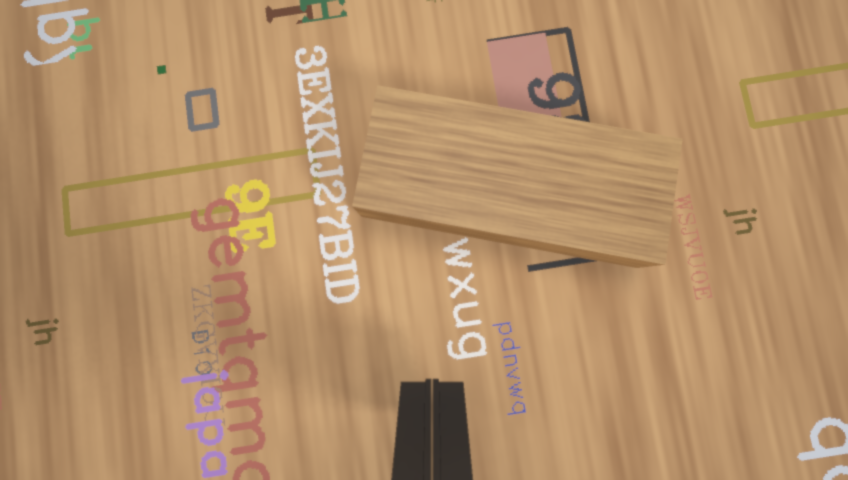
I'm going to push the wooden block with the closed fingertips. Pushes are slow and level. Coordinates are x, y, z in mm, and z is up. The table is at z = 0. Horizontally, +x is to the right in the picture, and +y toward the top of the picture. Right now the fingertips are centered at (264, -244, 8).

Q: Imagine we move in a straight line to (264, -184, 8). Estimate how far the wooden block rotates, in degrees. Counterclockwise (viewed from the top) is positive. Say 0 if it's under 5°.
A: -43

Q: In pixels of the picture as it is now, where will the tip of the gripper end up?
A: (433, 114)
